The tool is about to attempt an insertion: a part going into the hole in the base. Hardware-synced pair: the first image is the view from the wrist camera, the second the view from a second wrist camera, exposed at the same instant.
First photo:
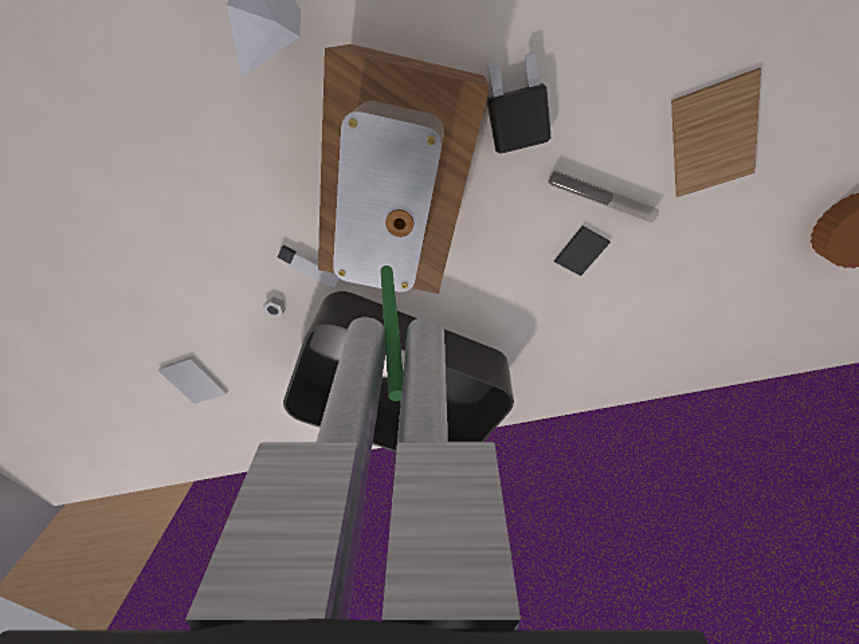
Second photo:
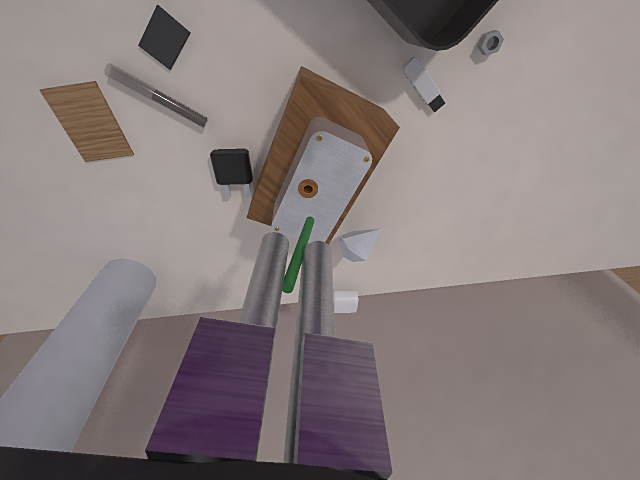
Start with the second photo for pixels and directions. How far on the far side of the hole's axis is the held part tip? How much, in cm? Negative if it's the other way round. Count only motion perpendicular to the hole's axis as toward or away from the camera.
-0.24

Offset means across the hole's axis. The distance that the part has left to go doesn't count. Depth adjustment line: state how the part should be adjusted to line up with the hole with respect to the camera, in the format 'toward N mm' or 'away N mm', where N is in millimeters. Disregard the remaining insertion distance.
away 2.4 mm

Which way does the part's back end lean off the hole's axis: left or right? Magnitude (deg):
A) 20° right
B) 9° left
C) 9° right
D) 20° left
B

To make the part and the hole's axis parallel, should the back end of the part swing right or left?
Right

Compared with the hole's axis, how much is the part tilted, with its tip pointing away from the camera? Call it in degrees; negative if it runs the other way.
9

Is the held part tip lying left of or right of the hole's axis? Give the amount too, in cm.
Right, 0.07 cm
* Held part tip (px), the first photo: (386, 270)
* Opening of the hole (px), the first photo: (399, 224)
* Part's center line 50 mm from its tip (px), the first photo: (393, 353)
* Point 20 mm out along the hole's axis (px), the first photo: (394, 240)
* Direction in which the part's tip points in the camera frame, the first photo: [-0.14, -0.66, 0.74]
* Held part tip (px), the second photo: (310, 220)
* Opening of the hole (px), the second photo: (308, 189)
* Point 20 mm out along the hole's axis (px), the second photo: (308, 202)
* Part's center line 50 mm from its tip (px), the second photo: (295, 264)
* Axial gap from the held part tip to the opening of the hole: 4.57 cm
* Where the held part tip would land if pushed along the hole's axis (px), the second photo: (309, 186)
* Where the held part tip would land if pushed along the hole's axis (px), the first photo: (399, 228)
